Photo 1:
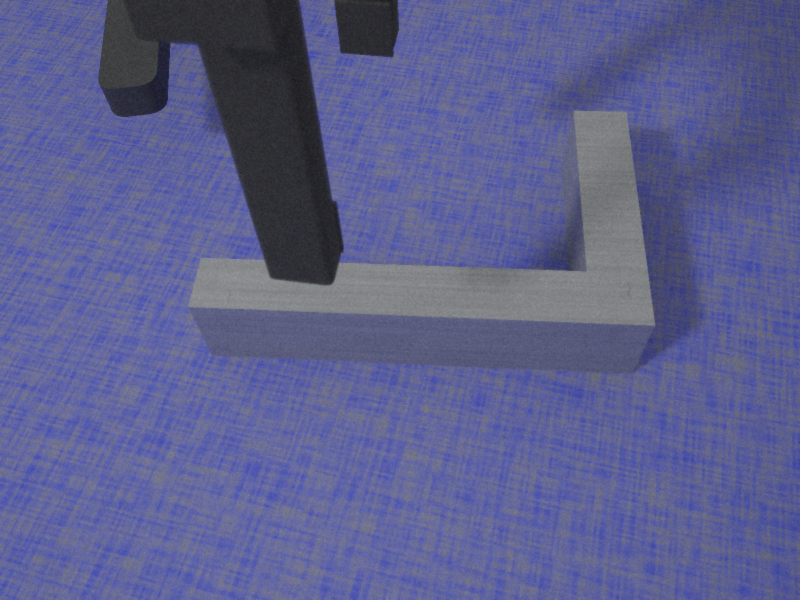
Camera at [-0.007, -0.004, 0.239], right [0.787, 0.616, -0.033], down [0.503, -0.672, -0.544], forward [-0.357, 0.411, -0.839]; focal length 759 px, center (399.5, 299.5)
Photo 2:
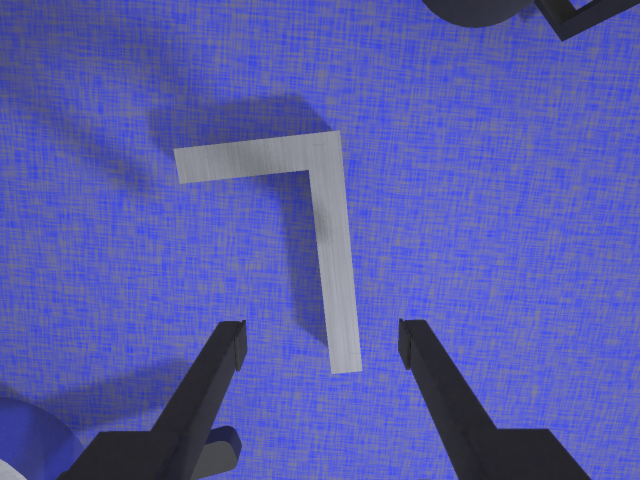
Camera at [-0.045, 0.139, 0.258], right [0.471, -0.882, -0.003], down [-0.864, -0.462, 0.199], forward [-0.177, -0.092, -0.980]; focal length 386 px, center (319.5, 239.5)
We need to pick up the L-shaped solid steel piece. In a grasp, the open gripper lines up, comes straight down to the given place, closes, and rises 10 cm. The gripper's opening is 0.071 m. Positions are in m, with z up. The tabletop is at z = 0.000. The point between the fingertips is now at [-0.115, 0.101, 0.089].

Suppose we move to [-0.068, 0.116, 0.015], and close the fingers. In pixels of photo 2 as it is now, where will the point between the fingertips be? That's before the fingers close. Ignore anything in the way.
[335, 211]

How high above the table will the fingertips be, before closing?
0.015 m

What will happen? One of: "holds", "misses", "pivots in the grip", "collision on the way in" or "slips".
holds
